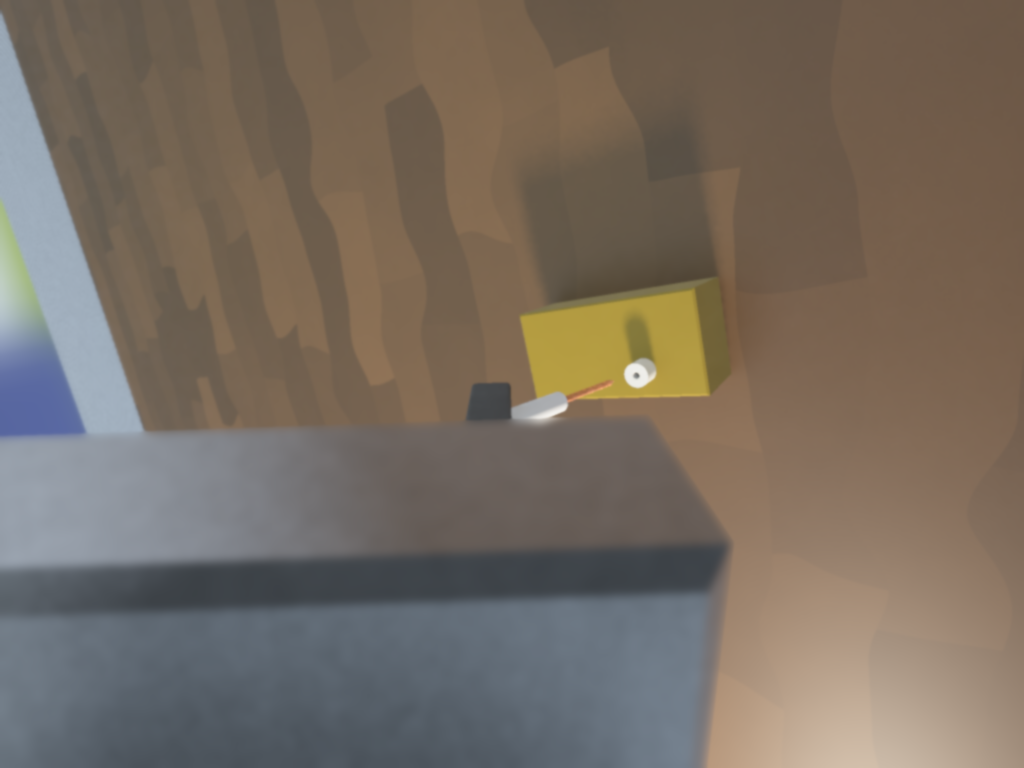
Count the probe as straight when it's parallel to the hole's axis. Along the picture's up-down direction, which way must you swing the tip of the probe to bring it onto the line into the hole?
Upward
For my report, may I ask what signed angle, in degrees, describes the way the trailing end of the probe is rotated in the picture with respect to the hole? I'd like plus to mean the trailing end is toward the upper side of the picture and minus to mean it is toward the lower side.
+5°
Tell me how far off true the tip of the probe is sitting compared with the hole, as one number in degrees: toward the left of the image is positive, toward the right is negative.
-3°
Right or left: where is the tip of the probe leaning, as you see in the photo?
right
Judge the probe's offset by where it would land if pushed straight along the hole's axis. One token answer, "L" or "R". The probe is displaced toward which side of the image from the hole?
L
